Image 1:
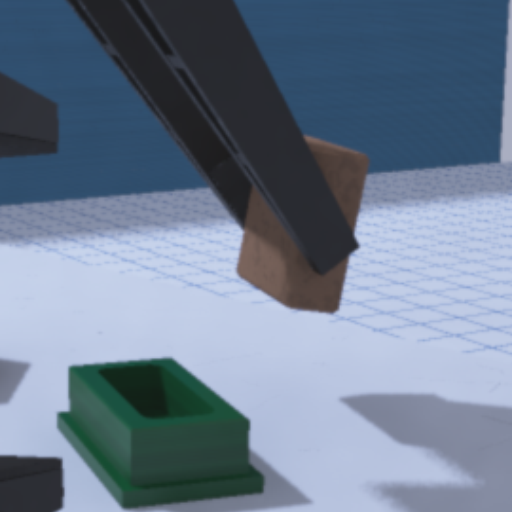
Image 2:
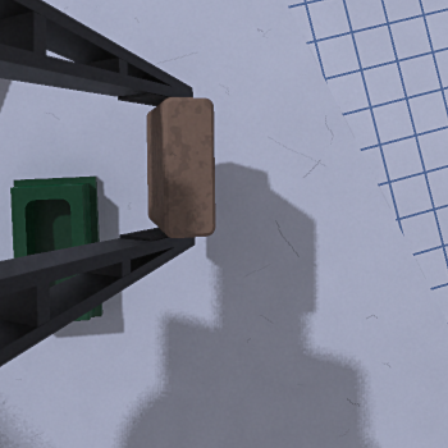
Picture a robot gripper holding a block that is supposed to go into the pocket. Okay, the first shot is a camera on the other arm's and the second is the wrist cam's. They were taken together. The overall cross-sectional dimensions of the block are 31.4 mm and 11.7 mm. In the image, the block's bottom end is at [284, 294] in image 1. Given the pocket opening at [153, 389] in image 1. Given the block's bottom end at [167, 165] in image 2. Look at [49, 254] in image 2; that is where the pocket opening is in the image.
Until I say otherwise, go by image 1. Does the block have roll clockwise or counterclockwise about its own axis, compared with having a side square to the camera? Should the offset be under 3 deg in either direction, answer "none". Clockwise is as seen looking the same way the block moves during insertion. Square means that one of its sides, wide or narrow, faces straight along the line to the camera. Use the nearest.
Counterclockwise

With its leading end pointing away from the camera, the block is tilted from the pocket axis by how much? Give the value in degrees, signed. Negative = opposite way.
-3

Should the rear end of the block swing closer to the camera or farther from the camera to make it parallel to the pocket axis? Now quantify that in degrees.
Closer, 3 deg

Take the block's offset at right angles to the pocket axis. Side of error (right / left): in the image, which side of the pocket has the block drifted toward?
Right

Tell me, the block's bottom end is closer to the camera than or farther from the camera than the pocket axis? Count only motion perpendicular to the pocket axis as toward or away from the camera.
Farther

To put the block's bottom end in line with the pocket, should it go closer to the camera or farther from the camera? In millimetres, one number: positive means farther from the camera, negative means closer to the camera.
-36.1

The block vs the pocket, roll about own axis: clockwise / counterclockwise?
Clockwise

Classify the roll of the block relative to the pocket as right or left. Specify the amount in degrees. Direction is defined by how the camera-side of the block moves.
Left, 2 deg

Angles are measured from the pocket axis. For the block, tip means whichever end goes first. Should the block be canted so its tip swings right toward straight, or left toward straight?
Right

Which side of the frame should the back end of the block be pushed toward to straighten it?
Left

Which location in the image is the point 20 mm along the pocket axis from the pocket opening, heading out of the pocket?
[153, 282]

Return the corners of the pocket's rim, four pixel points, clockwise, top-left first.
[94, 369], [159, 363], [219, 413], [146, 420]

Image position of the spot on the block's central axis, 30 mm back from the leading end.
[313, 149]

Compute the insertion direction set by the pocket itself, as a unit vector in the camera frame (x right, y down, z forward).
[0.00, 0.97, 0.22]

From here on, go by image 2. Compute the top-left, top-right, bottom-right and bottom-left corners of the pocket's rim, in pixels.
[24, 200], [70, 198], [75, 308], [29, 311]

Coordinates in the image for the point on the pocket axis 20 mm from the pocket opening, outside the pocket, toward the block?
[30, 268]

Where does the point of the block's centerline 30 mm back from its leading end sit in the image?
[189, 167]

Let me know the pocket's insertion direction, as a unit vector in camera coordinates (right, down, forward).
[-0.09, 0.00, 1.00]

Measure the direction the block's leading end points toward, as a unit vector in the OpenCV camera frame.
[-0.26, 0.00, 0.96]

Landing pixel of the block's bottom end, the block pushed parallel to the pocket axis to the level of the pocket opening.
[168, 165]

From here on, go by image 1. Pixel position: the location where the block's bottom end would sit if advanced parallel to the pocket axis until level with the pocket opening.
[283, 341]
